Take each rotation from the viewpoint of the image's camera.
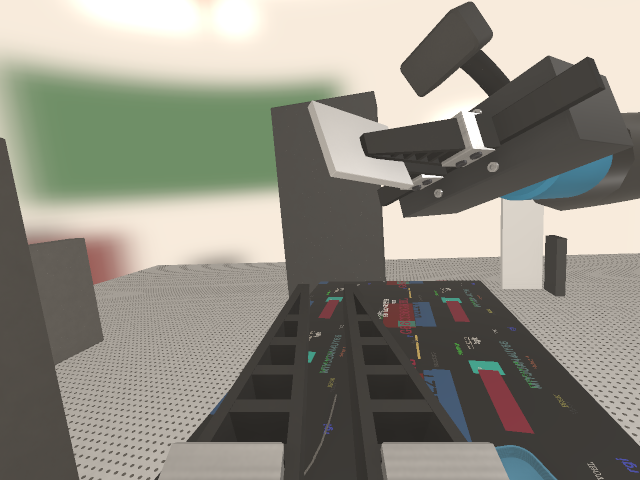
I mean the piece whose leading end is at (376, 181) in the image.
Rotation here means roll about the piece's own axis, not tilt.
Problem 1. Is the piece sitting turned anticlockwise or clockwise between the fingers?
clockwise
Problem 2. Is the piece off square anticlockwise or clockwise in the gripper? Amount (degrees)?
clockwise, 9°
